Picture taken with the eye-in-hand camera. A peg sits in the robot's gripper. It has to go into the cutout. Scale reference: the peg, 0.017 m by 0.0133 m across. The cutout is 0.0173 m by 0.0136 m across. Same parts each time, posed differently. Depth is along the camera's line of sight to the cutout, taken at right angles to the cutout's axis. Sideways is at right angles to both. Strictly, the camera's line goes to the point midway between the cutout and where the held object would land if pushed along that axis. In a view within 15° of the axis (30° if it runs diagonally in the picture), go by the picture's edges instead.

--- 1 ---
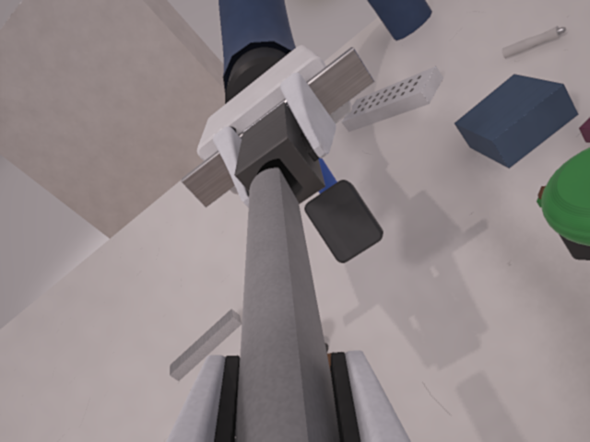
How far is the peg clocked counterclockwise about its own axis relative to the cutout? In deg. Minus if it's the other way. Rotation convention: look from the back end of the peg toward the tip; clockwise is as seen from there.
-9

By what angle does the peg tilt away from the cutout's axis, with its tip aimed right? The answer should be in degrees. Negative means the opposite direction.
-2

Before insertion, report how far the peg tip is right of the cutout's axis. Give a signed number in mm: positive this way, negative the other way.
-1.6

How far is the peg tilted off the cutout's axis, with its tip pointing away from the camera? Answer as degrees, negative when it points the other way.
1

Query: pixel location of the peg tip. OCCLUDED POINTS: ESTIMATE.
(275, 192)

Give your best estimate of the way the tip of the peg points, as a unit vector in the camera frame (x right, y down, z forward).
[-0.08, -0.46, 0.88]

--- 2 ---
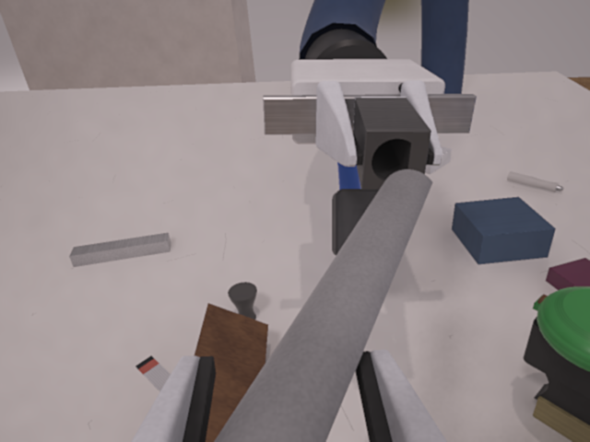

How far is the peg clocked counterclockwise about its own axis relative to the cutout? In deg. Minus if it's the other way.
-15

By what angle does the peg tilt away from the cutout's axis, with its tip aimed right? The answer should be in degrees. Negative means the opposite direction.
19

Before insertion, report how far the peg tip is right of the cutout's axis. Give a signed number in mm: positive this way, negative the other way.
-0.1

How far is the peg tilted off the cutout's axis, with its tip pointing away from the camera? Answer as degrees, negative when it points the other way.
10

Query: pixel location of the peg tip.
(409, 194)

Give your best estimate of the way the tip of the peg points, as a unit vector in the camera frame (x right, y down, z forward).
[0.40, -0.44, 0.80]

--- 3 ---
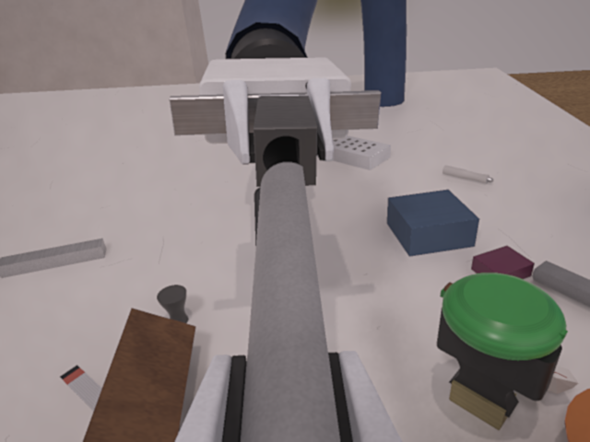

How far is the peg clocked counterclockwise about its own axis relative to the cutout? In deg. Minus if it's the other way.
0

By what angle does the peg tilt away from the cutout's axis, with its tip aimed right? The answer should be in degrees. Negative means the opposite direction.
0

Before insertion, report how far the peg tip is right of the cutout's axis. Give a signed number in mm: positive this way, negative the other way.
0.0

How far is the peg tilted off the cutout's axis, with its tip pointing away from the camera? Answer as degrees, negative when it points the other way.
0

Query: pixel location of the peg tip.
(287, 186)

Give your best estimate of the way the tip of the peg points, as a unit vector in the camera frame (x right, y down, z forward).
[-0.04, -0.49, 0.87]

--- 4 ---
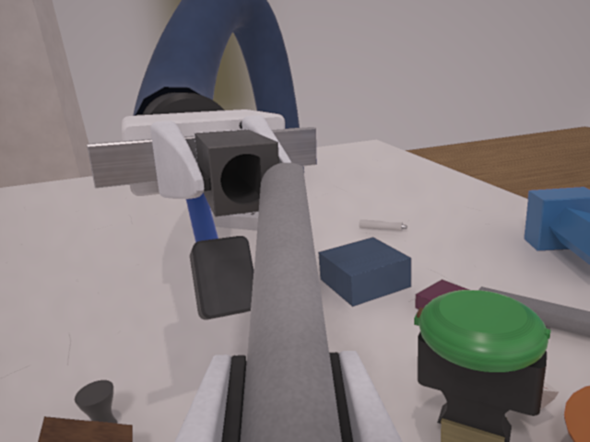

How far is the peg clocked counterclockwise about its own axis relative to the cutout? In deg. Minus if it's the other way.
-2

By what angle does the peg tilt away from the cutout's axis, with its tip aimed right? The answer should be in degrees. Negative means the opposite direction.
15

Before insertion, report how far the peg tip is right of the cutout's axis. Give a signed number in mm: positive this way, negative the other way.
11.5

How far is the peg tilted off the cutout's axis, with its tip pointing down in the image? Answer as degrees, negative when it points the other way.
-12

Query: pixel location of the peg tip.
(287, 186)

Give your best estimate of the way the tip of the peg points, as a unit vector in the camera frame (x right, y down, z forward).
[-0.04, -0.49, 0.87]

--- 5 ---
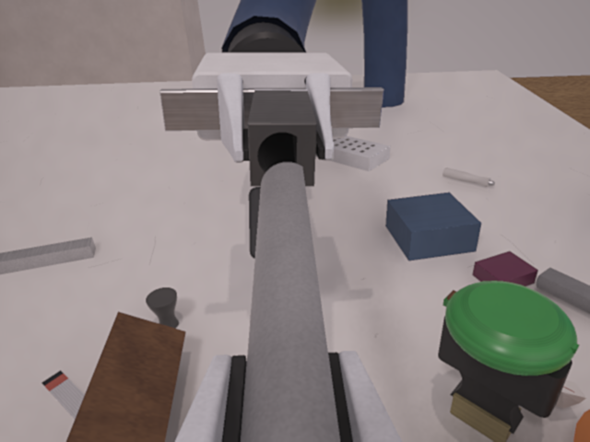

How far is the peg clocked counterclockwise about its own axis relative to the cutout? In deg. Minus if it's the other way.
1

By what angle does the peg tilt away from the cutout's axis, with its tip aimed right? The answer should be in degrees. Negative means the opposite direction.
0

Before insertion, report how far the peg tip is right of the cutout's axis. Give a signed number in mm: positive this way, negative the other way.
1.2

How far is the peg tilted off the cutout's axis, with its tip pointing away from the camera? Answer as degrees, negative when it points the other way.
0

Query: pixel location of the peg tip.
(287, 186)

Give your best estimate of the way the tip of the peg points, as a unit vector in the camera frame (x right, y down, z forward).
[-0.04, -0.49, 0.87]

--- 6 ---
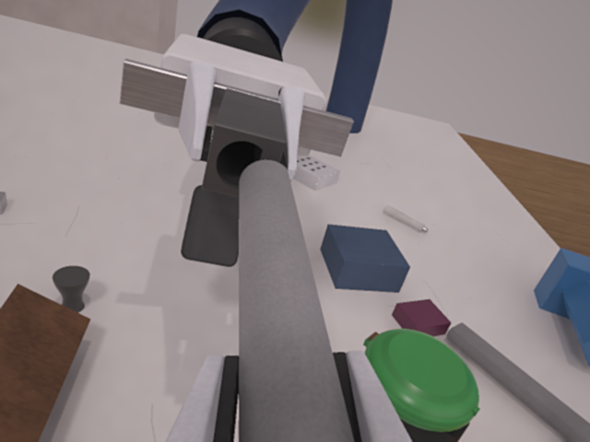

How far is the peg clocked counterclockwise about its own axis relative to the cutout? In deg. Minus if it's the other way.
-4

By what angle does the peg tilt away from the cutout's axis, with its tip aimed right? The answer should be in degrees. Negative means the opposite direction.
-3

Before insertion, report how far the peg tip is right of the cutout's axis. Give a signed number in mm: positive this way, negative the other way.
7.7

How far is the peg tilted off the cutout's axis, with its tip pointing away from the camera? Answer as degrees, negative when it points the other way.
0

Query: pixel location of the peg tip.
(265, 183)

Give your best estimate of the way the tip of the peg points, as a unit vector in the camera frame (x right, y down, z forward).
[-0.11, -0.50, 0.86]

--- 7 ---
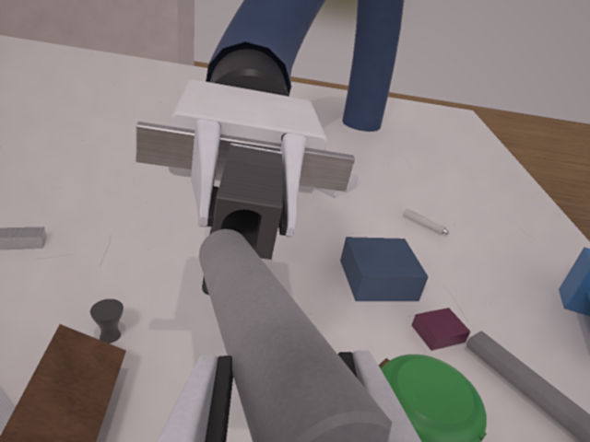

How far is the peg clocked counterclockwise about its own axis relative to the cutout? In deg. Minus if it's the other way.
-1

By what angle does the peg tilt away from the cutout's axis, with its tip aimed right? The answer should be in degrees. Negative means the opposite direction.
-11

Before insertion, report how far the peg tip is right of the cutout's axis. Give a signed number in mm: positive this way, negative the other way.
-5.6

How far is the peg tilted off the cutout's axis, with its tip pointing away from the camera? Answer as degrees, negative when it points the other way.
22

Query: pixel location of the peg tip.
(224, 253)

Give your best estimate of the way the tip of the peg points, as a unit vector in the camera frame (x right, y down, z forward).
[-0.29, -0.19, 0.94]

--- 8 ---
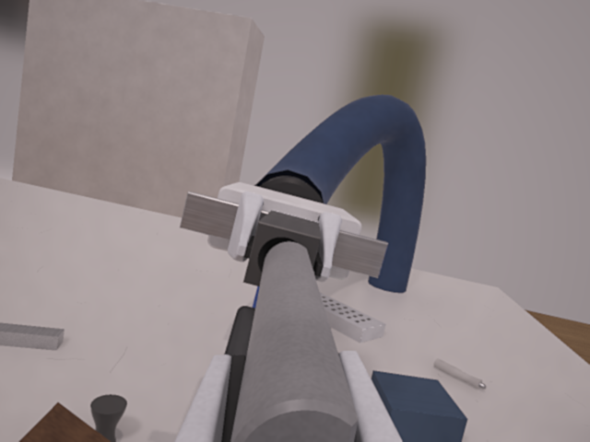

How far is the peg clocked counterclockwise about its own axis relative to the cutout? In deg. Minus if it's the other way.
4

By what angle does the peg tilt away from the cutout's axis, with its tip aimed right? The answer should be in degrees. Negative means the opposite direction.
-4

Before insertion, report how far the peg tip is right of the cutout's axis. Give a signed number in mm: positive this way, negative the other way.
3.0

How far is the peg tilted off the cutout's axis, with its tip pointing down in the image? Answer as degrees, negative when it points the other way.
-1

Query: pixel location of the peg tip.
(288, 265)

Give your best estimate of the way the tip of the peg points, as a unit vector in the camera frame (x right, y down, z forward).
[-0.04, -0.13, 0.99]
